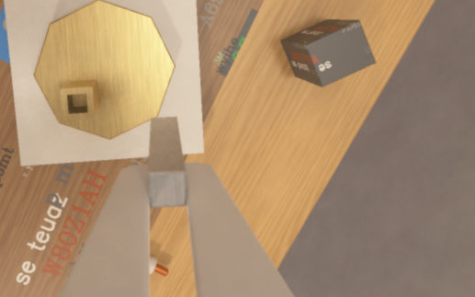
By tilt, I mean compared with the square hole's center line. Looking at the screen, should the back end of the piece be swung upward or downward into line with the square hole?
upward
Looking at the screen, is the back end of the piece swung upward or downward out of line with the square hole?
downward
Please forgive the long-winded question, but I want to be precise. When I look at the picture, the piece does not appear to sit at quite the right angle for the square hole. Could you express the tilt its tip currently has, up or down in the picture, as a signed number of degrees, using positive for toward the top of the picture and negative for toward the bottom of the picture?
+3°
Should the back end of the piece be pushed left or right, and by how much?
Right, 2°
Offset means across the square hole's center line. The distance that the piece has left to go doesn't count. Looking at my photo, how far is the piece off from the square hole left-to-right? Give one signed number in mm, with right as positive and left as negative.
+42.9 mm
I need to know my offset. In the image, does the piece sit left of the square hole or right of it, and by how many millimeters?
Right of it, 42.9 mm
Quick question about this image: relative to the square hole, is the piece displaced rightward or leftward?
It's displaced rightward.
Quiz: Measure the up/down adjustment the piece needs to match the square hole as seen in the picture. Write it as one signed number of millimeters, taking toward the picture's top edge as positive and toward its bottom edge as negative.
-4.9 mm
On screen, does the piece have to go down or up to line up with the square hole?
Down
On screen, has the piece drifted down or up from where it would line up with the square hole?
Up
